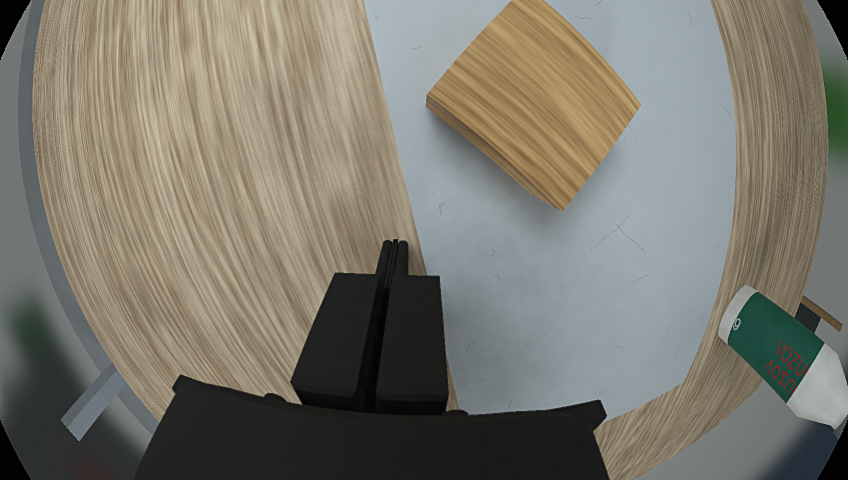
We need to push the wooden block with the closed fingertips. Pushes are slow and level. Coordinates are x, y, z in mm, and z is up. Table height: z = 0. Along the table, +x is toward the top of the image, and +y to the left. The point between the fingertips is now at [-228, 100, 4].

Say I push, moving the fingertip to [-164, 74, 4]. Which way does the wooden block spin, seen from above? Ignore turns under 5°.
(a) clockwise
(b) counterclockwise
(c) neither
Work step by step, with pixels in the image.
The push goes from [396, 261] to [458, 108].
In the image, it goes mostly up.
The center of mass is at [533, 99]. Projected to the push's height, it's at [522, 102].
The push's line passes left of the center of mass.
Pushing up, left of the center of mass, turns it clockwise.
Answer: a
